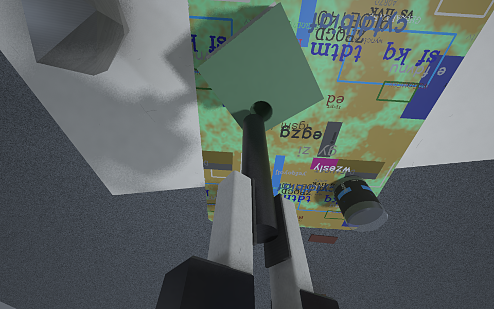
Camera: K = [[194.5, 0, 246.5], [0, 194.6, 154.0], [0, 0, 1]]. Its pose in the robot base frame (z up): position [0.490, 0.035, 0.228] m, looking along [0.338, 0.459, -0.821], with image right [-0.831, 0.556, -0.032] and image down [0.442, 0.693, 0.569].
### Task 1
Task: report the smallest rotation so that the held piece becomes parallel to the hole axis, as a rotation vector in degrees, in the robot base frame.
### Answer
[6, -2, 0]
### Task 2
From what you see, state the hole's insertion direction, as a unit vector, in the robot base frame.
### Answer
[0.00, 0.00, -1.00]
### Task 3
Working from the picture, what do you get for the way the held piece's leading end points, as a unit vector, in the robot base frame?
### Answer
[-0.03, -0.10, -0.99]
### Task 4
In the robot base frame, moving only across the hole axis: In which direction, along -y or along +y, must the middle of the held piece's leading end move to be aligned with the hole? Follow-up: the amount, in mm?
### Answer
0.8 mm -y
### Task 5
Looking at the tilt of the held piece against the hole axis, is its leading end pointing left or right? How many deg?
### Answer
1° left
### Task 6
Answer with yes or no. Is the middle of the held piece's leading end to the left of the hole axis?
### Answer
yes
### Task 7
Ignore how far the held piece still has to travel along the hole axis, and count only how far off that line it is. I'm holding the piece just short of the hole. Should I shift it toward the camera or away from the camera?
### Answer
I should shift it toward the camera.
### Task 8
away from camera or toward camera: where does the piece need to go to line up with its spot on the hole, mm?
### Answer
toward camera, 4.2 mm
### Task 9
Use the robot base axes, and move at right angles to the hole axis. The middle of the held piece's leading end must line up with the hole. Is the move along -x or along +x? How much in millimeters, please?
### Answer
6.9 mm -x
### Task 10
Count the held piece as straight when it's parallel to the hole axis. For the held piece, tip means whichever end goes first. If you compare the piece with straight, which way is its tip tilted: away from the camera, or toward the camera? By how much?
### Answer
Toward the camera, 6 degrees
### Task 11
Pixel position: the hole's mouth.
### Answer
(260, 112)
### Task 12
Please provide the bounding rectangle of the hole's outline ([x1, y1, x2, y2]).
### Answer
[249, 101, 272, 122]
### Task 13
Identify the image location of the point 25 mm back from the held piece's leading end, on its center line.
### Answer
(254, 144)
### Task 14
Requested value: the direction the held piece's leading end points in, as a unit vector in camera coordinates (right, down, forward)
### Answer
[0.00, -0.65, 0.76]
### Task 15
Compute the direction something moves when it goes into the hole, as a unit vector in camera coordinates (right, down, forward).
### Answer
[0.03, -0.57, 0.82]
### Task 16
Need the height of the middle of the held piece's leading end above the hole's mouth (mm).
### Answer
9.1
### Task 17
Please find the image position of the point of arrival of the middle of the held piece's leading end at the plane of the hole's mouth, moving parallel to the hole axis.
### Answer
(253, 117)
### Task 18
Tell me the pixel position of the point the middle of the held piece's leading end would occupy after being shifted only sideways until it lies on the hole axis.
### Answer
(261, 117)
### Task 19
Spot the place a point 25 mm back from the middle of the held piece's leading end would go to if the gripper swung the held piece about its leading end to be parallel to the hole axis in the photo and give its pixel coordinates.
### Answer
(253, 141)
